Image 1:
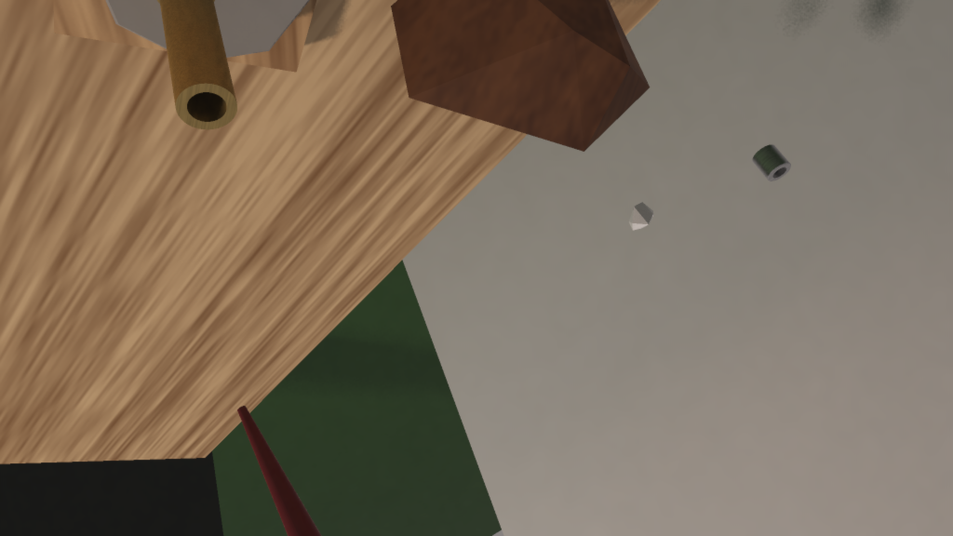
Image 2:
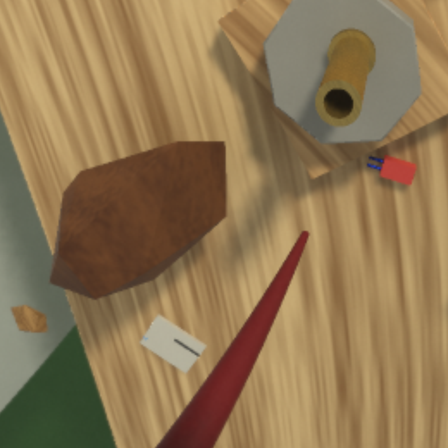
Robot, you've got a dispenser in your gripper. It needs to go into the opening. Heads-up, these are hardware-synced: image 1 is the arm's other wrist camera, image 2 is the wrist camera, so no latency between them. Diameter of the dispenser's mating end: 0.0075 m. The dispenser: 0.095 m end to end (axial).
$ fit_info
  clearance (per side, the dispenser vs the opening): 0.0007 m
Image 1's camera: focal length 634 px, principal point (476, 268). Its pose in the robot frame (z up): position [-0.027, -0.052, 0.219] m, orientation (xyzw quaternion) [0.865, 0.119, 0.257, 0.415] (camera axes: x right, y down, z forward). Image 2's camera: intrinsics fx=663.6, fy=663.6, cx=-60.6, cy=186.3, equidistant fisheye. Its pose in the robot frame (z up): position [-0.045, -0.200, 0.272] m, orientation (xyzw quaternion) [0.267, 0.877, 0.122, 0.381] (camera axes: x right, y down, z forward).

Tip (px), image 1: (241, 408)
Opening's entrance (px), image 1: (207, 107)
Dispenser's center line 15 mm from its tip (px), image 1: (277, 482)
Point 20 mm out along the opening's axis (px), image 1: (218, 164)
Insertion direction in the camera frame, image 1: [-0.35, -0.78, 0.52]
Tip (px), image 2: (305, 233)
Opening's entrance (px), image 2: (338, 103)
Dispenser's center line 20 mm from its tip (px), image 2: (265, 312)
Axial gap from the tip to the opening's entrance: 80.2 mm
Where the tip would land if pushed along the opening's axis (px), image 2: (346, 95)
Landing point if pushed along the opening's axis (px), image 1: (191, 108)

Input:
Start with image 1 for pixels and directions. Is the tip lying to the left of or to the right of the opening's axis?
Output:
Left

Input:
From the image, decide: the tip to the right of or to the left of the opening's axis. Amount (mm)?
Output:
3.6 mm left

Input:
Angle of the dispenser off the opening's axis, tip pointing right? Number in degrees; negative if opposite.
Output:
-14

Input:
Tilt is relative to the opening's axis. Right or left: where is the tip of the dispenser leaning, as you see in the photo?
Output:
left

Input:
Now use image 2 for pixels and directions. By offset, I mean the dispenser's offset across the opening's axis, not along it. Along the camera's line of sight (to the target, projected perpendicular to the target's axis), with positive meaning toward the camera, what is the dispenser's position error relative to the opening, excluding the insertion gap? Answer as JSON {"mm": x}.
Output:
{"mm": 3.2}

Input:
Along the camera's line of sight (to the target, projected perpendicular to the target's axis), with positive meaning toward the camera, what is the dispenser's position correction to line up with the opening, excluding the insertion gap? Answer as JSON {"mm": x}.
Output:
{"mm": -3.2}
